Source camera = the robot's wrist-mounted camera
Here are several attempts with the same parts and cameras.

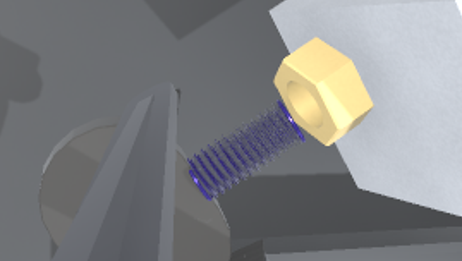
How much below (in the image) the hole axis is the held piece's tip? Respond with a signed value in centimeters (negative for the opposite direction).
0.1
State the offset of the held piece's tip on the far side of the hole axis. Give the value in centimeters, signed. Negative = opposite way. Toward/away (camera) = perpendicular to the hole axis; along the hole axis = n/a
-0.1
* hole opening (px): (304, 104)

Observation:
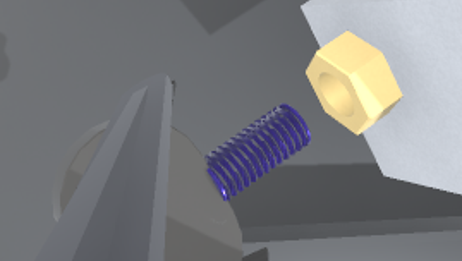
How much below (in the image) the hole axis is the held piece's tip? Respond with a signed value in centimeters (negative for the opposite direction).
0.0
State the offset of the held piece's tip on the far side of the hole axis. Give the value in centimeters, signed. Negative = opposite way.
0.0
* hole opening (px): (336, 94)

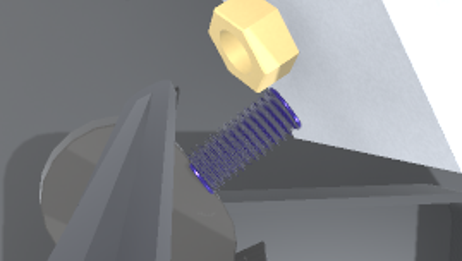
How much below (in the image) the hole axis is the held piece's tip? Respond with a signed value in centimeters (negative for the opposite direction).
1.4
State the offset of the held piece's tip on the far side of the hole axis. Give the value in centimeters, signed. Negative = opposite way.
-1.0
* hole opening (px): (235, 52)

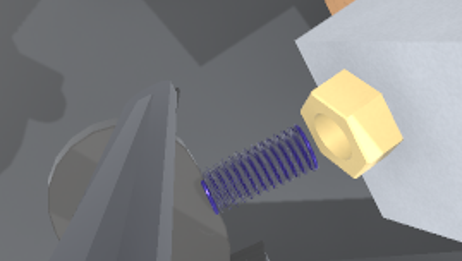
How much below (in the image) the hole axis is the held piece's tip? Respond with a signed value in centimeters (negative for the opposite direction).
-0.1
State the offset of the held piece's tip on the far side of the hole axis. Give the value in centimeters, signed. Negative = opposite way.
0.4
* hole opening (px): (332, 136)

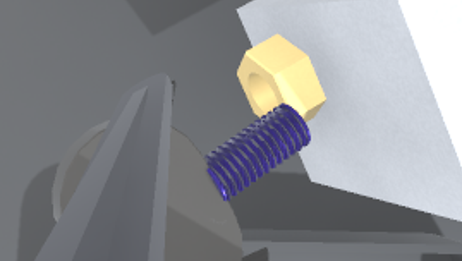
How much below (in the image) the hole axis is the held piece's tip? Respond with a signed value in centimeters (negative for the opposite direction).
0.8
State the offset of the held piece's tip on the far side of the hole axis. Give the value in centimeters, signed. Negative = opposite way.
-0.8
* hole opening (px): (263, 95)
